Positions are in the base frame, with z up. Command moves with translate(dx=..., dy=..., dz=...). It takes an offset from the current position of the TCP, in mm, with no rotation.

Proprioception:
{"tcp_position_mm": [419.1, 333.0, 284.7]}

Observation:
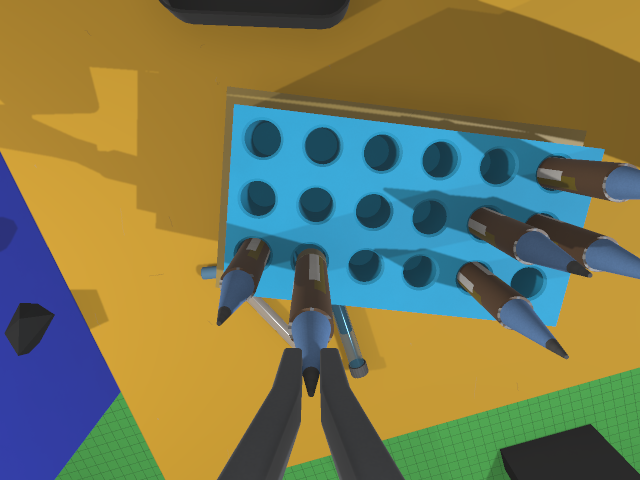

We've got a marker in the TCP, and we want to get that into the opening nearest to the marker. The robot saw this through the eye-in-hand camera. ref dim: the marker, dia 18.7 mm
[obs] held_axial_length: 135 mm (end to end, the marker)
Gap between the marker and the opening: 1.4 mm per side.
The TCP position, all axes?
[419.1, 333.0, 284.7]
